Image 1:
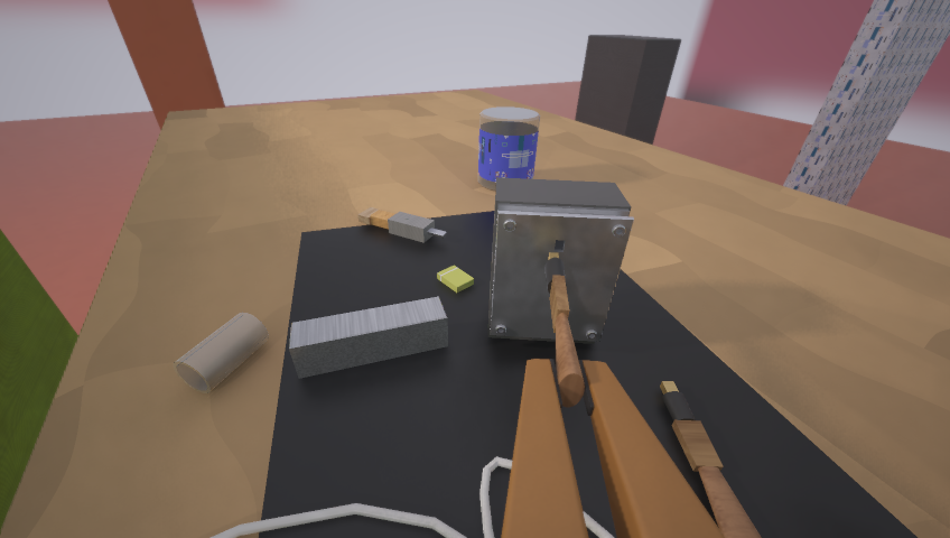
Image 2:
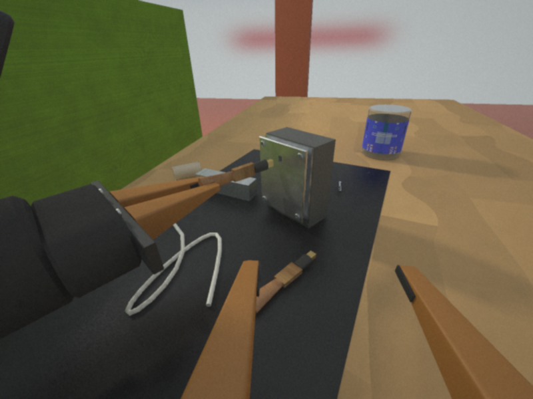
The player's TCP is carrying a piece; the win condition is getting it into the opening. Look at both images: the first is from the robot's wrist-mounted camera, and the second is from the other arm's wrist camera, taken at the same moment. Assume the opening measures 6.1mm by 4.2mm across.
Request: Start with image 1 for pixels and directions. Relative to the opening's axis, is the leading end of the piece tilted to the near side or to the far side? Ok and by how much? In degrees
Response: 1° to the far side

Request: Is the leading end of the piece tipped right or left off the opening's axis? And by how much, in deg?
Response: 2° right
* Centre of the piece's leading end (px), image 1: (552, 258)
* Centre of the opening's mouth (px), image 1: (559, 246)
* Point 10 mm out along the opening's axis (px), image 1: (562, 258)
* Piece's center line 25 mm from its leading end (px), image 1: (557, 292)
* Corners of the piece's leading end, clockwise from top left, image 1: (549, 252), (558, 252), (556, 263), (547, 263)
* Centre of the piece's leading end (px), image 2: (272, 162)
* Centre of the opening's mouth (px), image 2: (280, 159)
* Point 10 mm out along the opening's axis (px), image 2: (272, 162)
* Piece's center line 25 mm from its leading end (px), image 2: (250, 169)
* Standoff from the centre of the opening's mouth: 7 mm
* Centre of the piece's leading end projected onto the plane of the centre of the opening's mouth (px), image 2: (277, 160)
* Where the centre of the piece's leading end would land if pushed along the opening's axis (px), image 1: (551, 249)
